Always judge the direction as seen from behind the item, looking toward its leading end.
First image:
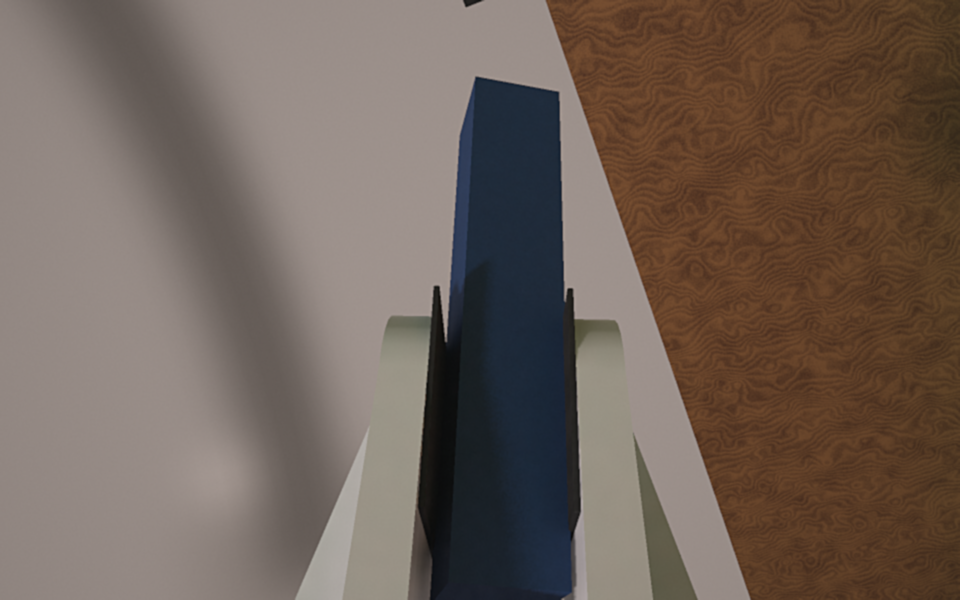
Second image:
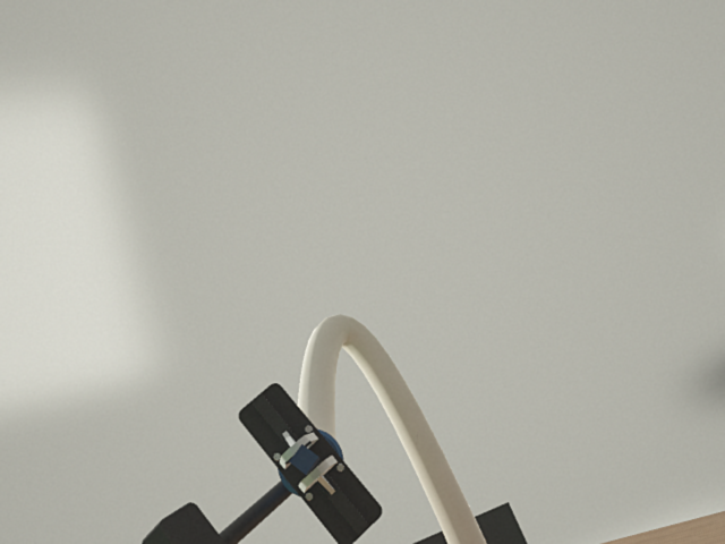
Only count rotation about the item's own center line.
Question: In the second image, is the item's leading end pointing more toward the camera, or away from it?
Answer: toward
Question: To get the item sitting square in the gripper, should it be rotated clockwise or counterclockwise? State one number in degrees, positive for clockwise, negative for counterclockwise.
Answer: -13
